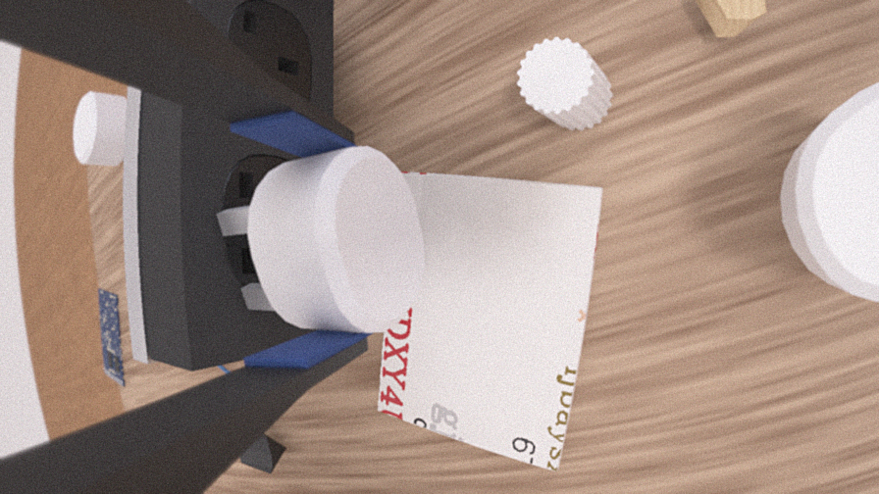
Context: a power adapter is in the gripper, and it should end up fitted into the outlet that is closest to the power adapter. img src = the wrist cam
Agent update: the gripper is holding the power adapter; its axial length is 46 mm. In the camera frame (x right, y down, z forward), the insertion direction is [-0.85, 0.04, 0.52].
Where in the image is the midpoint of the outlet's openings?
(271, 223)

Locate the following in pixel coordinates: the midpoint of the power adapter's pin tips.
(259, 248)

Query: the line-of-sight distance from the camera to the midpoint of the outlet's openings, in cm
15.4 cm

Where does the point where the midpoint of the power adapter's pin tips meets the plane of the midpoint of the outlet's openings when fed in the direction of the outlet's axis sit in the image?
(257, 248)

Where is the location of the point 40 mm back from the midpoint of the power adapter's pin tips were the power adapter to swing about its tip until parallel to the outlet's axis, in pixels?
(363, 241)

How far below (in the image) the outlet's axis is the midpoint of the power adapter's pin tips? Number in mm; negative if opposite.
7.0

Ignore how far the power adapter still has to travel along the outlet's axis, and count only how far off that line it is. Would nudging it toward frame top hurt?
No

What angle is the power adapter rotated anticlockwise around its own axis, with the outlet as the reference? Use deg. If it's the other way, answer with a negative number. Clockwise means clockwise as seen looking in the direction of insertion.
19

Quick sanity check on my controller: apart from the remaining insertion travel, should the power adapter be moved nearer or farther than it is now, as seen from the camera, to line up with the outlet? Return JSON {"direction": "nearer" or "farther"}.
{"direction": "farther"}

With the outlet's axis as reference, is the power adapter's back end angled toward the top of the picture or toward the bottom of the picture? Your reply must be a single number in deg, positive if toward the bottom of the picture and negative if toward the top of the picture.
0
